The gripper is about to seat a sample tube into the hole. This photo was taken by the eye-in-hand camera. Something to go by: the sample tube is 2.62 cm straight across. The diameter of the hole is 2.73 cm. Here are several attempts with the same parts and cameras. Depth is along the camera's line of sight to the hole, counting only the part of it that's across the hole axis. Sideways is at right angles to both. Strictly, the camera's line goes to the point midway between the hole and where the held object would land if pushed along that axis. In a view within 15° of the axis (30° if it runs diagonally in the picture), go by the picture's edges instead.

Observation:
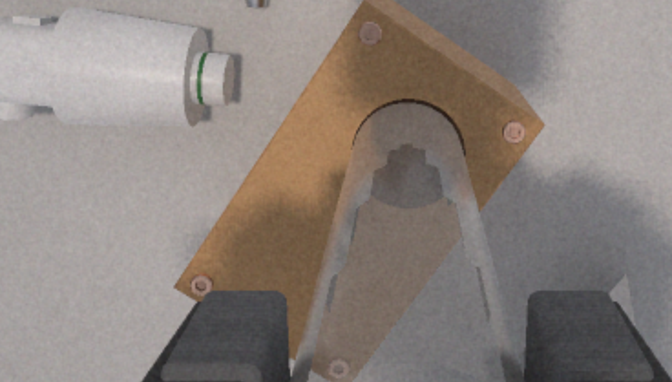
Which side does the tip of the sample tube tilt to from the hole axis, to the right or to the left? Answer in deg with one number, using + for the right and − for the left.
0
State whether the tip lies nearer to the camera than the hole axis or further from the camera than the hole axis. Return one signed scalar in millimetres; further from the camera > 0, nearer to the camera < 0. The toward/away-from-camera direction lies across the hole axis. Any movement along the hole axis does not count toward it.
0.2
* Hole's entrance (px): [408, 154]
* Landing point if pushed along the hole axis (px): [407, 155]

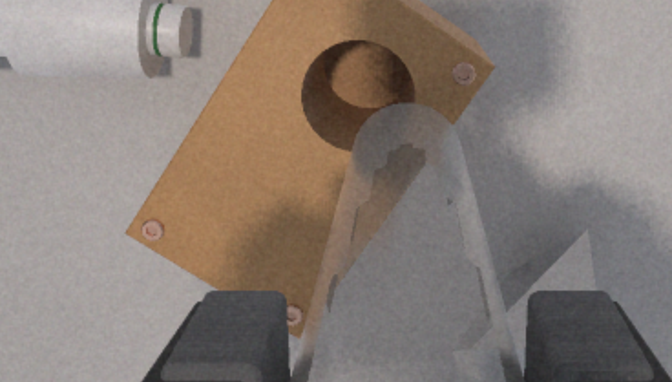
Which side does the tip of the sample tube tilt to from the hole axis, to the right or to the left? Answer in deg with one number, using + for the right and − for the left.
0
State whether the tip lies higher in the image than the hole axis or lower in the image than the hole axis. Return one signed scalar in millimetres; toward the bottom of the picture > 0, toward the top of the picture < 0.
13.6
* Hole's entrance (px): [358, 97]
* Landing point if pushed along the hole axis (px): [407, 152]

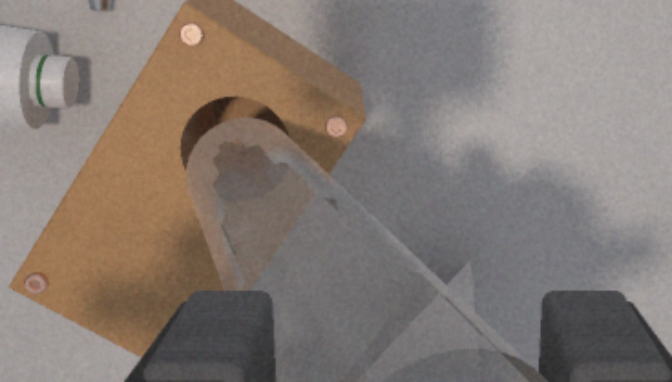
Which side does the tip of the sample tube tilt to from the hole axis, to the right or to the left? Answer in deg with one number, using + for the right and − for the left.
-14
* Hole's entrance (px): [236, 150]
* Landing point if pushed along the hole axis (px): [250, 156]

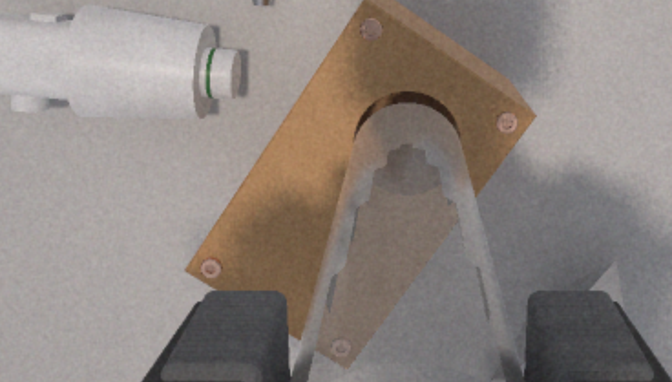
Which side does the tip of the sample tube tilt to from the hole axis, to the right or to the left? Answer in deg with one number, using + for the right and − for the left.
0
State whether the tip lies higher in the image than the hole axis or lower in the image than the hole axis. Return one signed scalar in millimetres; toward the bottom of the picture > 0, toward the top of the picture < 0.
0.0
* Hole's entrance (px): [407, 144]
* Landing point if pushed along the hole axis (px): [407, 144]

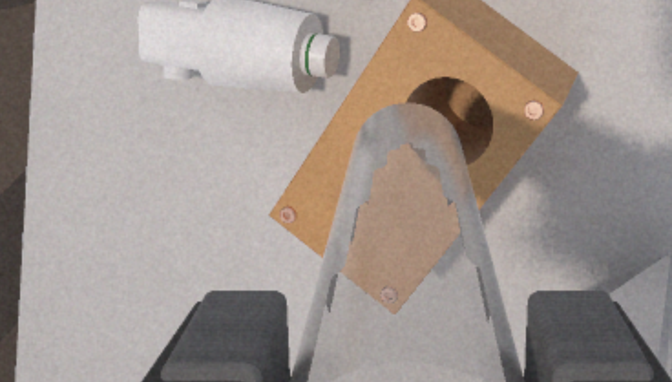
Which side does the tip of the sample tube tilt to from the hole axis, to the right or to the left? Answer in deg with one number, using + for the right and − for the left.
-17
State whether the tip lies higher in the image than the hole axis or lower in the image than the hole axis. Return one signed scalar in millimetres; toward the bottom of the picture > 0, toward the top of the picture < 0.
-1.9
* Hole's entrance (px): [446, 123]
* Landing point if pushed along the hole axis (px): [448, 117]

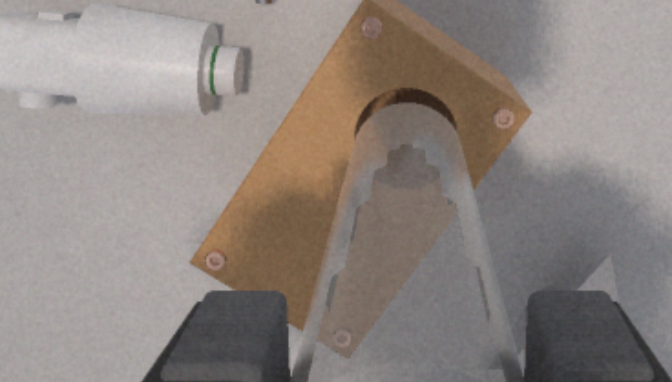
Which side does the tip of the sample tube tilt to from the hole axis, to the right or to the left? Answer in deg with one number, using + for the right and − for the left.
0
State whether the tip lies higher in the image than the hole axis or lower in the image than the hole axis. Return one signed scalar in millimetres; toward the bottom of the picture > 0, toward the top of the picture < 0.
-0.2
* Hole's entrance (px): [406, 139]
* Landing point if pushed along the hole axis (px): [407, 138]
